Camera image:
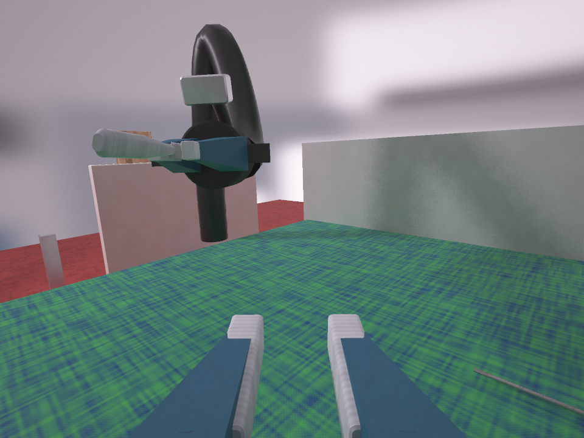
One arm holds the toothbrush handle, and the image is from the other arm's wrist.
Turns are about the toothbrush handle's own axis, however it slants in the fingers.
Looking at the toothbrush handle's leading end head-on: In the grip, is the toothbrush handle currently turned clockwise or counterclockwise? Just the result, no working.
Clockwise
